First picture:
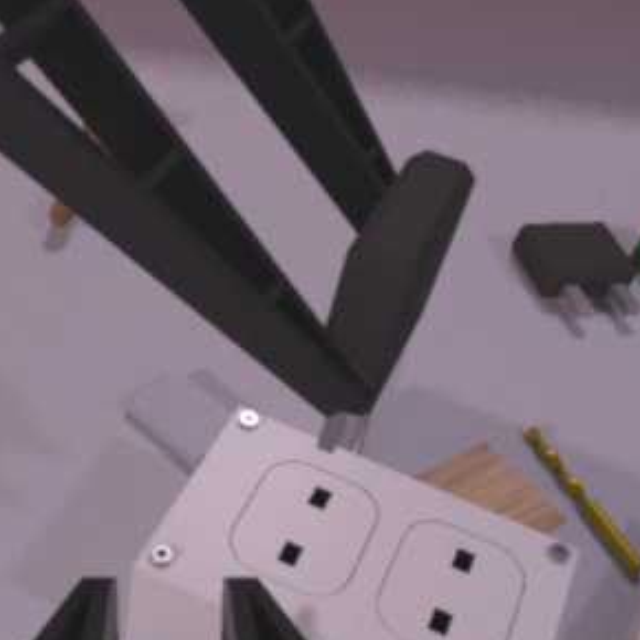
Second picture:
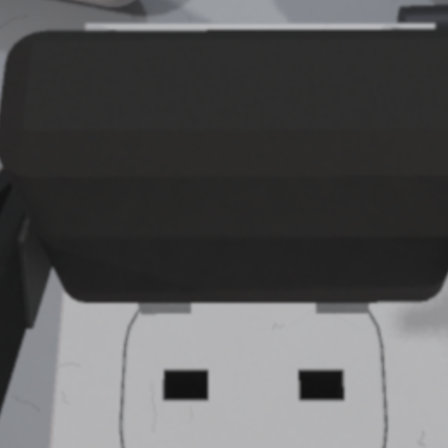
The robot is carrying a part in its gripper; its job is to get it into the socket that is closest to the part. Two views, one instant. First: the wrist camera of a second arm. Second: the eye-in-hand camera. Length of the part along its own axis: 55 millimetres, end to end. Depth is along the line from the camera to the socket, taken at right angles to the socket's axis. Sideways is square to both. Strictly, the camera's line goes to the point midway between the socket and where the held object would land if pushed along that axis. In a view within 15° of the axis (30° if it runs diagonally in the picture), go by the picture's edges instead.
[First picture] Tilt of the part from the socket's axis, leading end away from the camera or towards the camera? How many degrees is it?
0 degrees

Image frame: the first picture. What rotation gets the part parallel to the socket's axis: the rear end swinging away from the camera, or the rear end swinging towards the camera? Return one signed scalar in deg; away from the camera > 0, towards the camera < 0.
0

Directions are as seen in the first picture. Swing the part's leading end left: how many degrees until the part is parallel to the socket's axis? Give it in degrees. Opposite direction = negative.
0

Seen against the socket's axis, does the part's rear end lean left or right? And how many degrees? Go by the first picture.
0 degrees
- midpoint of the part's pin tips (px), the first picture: [344, 413]
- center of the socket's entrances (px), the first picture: [305, 525]
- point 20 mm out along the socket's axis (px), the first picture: [322, 477]
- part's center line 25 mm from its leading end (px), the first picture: [374, 329]
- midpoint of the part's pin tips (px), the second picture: [253, 299]
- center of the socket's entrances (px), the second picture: [253, 385]
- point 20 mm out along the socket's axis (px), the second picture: [253, 350]
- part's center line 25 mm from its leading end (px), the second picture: [252, 223]
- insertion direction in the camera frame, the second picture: [0.00, 0.46, 0.89]
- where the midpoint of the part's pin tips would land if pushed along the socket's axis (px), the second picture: [253, 385]
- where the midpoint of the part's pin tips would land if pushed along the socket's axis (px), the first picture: [305, 525]
